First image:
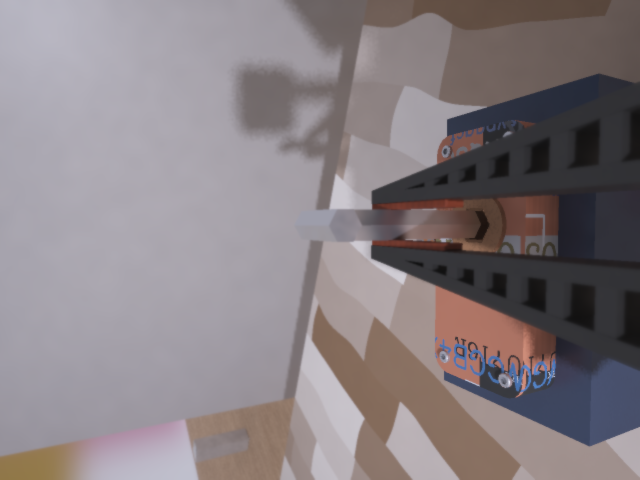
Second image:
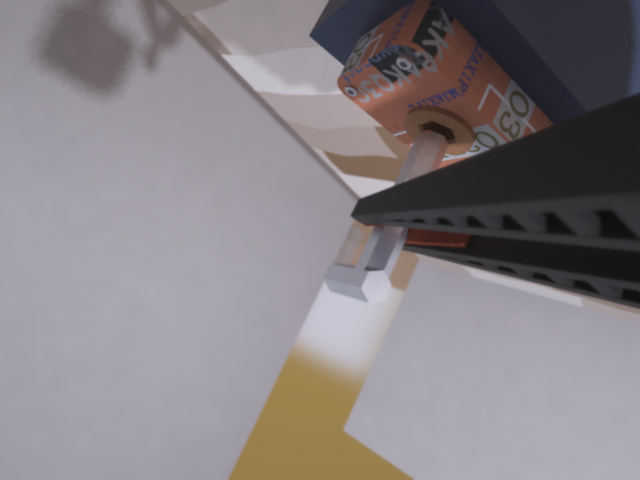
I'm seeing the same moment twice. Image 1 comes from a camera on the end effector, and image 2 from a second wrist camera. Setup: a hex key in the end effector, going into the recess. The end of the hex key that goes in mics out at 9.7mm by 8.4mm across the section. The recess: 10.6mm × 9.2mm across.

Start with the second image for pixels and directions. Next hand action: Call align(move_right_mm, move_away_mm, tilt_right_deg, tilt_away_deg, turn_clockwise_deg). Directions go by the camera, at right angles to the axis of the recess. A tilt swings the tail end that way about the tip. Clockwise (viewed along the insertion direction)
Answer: align(0.3, 0.2, 0, 0, 0)
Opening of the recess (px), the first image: [474, 225]
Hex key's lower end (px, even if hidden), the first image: [470, 224]
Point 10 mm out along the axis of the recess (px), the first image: [450, 225]
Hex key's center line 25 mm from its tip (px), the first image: [406, 224]
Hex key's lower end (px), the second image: [434, 137]
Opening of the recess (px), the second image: [437, 133]
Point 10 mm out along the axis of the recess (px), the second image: [424, 162]
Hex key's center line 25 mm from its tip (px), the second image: [400, 210]
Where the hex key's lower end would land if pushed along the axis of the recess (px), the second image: [436, 133]
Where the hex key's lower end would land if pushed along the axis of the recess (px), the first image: [474, 224]
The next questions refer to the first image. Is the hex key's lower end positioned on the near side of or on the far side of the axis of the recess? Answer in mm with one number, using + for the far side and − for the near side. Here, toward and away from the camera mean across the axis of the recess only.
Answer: 0.0
